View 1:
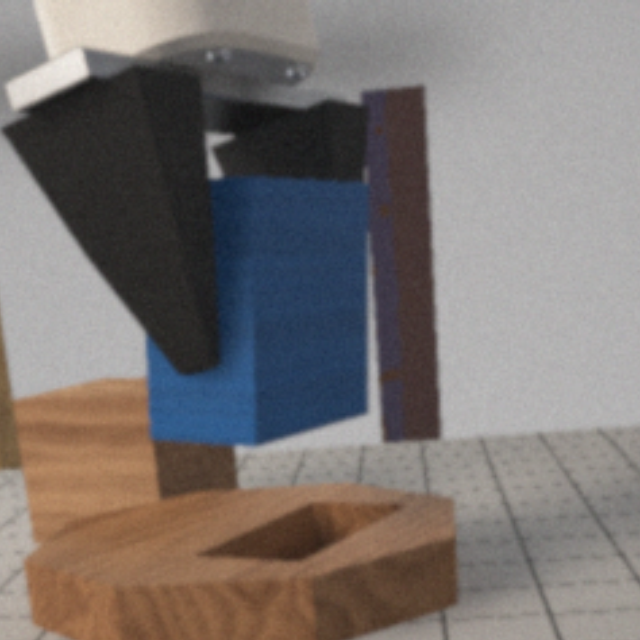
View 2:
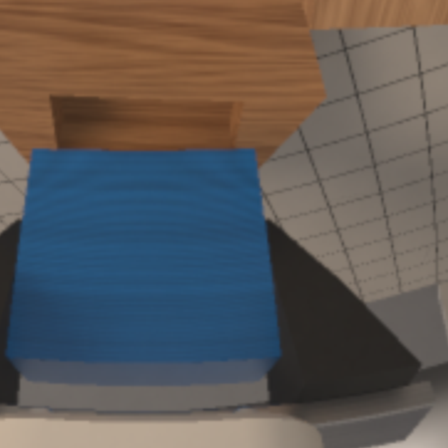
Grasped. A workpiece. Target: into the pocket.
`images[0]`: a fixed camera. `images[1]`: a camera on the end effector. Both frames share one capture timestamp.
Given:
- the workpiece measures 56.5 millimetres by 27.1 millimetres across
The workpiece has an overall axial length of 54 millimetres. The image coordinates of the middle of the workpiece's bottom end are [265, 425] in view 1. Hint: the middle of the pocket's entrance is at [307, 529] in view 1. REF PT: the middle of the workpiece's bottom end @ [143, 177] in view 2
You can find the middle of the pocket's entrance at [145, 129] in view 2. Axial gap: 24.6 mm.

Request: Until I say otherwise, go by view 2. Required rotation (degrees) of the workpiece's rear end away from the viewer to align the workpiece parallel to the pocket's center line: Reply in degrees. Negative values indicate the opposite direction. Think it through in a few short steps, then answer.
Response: If it were straight, the workpiece would be seen about 56° from end-on
It's seen about 59° from end-on
Its rear end leans 59 - 56 = 3° away from the viewer, so its leading end points toward the viewer
Answer: -3
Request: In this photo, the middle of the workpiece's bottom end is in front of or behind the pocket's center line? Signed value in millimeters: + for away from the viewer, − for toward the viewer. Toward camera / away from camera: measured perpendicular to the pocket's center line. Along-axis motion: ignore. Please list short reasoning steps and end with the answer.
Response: View 2: leading end at [143, 177], pocket at [145, 129]
View 1: leading end at [265, 425], pocket at [307, 529]
Let g be the gap along the axis, d the offset away from view 2's camera, and s the offset to the right in view 2
s ≈ 0.0 mm
In view 2 it looks 13.3 mm out along the axis: 0.78 g + 0.63 d = 13.3
In view 1 it looks 25.0 mm out along the axis: 0.98 g - 0.11 d + 0.19 s = 25.0
Solving: g = 24.5 mm, d = -9.2 mm
Answer: -9.2
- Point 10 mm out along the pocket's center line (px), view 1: [303, 487]
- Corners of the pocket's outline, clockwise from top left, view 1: [193, 556], [312, 501], [409, 504], [300, 562]
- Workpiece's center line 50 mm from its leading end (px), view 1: [261, 202]
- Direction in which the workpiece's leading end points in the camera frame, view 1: [0.01, 0.95, 0.31]
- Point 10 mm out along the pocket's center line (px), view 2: [144, 154]
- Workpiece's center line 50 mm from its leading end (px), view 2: [143, 358]
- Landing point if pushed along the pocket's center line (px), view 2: [146, 109]
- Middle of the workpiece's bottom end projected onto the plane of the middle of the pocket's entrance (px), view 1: [274, 527]
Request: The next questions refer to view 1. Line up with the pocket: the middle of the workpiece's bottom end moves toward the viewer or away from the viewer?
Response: Toward
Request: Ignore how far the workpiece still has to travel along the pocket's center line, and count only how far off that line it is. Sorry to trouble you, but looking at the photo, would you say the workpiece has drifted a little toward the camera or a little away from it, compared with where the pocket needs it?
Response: away
